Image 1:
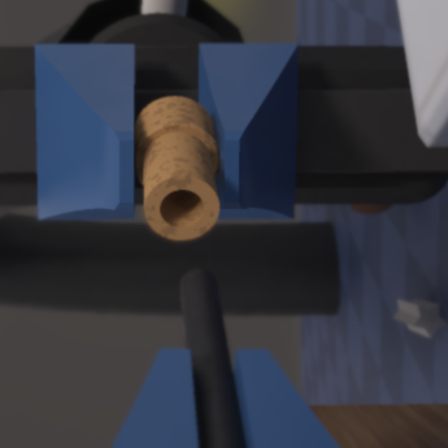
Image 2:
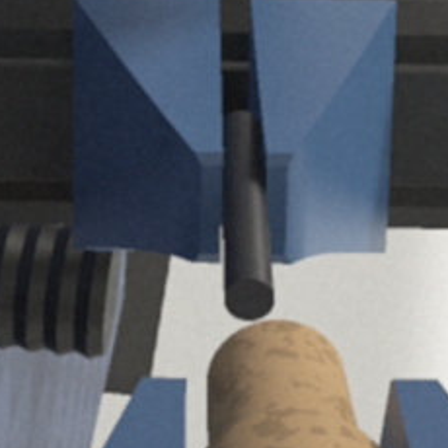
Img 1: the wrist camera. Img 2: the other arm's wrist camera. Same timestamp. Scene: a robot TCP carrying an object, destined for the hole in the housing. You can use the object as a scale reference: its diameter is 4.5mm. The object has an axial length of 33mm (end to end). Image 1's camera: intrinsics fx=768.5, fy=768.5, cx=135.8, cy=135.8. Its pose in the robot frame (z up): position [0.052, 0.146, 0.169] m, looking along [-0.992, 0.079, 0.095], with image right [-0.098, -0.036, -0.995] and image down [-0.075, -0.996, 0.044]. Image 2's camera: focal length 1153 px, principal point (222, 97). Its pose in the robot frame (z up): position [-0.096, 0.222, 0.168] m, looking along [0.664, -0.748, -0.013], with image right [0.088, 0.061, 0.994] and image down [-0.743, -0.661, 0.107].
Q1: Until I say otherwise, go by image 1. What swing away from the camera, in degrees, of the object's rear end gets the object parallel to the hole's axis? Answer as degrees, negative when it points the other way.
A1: 7.2

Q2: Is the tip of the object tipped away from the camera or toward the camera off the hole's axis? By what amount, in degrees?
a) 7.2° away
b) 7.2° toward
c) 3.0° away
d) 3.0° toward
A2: a

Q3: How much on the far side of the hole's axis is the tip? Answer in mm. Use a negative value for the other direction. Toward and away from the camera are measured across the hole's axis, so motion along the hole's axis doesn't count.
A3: 1.5

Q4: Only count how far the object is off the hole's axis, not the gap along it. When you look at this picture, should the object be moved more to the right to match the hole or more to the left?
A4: left

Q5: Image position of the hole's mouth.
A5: (181, 208)

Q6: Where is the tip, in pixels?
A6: (198, 285)

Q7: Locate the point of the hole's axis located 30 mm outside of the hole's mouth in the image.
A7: (197, 363)

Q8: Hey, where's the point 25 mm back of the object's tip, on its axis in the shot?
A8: (217, 427)

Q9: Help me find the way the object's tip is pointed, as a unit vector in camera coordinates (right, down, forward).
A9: [0.01, -0.33, 0.95]

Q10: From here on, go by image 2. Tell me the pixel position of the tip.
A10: (249, 300)

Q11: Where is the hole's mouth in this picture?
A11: (275, 381)

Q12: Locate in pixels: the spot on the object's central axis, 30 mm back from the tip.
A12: (240, 142)

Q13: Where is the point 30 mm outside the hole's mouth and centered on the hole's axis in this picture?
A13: (255, 217)

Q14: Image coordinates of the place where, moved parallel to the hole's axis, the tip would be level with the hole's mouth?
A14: (258, 397)

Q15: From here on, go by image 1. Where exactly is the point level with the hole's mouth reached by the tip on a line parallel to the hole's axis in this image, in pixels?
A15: (190, 217)

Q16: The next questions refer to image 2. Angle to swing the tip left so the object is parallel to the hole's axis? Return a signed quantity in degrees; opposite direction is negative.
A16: -1.5
